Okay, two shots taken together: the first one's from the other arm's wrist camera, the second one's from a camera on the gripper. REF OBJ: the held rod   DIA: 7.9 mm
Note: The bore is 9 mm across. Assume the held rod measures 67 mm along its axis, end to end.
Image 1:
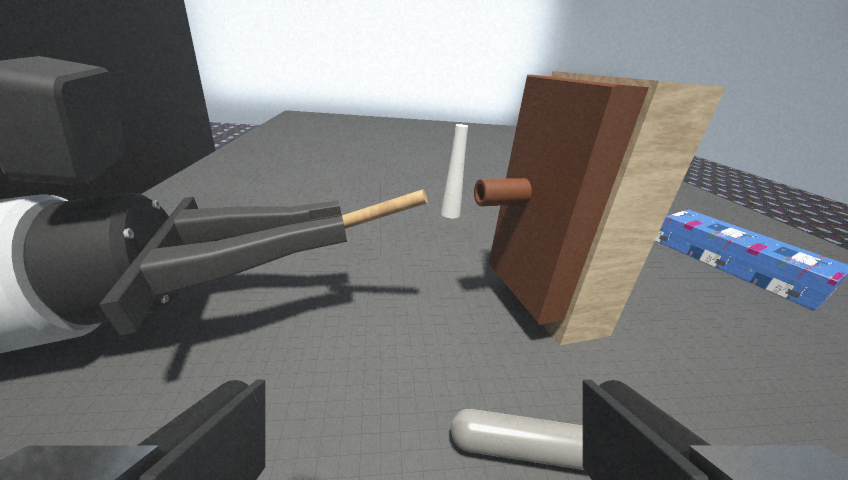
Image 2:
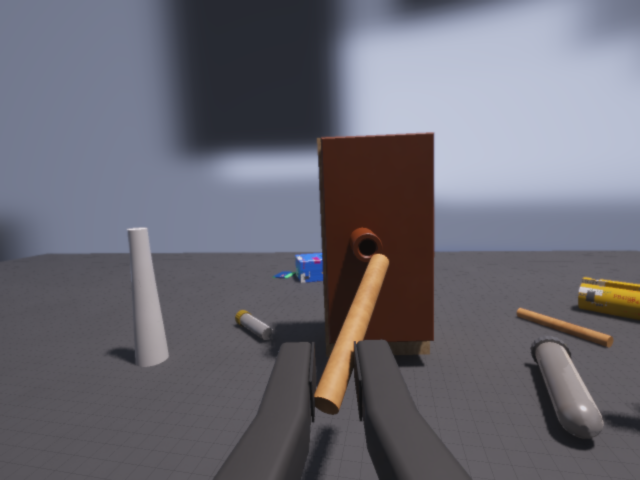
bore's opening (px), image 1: [479, 192]
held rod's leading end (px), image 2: [379, 261]
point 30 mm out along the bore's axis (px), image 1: [430, 194]
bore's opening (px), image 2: [367, 248]
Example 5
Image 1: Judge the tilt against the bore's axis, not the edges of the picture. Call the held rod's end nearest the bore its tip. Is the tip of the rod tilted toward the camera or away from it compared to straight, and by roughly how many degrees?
Toward the camera, 30°
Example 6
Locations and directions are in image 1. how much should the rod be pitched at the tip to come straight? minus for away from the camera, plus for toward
-30°
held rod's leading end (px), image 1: [425, 196]
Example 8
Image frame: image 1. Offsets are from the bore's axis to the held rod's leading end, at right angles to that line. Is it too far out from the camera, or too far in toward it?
Too far in toward the camera, 1.2 mm.
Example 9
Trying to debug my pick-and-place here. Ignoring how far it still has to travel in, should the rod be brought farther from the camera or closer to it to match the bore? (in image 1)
Farther
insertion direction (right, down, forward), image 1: [0.95, -0.07, 0.29]
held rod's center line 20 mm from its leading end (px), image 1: [391, 206]
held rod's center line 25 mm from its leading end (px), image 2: [364, 301]
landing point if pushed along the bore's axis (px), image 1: [480, 194]
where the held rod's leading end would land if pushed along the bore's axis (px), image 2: [370, 248]
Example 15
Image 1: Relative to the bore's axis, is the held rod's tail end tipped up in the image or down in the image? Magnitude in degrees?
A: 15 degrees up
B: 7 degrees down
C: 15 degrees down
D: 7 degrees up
C
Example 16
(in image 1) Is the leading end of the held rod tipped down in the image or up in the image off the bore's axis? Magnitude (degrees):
up, 15 degrees
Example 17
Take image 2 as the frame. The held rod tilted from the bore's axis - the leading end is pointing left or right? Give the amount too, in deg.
right, 19 degrees
